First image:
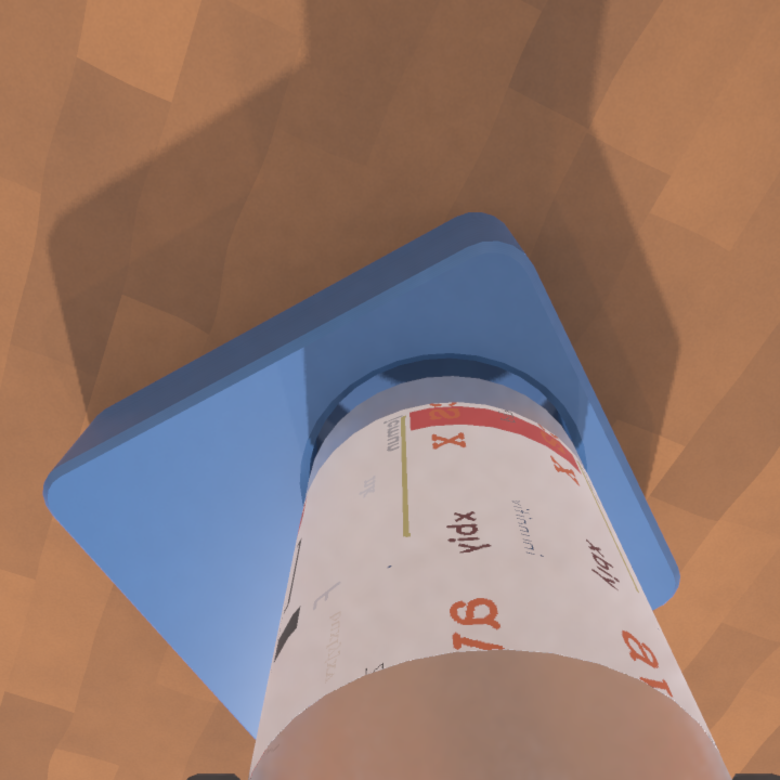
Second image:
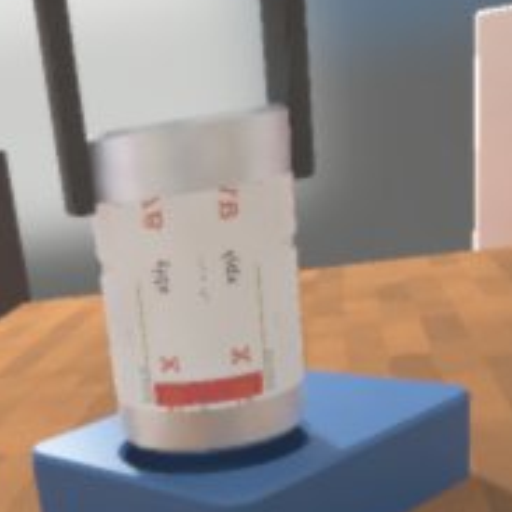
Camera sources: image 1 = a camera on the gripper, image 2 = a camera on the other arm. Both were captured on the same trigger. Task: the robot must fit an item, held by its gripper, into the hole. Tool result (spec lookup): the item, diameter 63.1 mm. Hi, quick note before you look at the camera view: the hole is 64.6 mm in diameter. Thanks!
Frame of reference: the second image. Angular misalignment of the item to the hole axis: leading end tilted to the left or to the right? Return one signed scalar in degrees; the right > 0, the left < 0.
0

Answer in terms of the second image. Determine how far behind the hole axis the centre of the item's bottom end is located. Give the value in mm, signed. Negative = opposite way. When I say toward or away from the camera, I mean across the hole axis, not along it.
-0.5

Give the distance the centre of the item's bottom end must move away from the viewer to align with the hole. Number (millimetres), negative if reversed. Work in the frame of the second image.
0.5
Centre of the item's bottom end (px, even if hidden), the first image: (444, 497)
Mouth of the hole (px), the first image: (443, 486)
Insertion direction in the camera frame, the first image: [0.00, -0.42, 0.91]
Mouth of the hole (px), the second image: (214, 439)
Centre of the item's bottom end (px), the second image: (212, 424)
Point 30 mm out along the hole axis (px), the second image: (205, 356)
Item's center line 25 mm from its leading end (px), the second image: (205, 354)
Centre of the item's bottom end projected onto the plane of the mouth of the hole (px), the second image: (214, 440)
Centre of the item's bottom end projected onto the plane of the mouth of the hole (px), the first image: (443, 484)
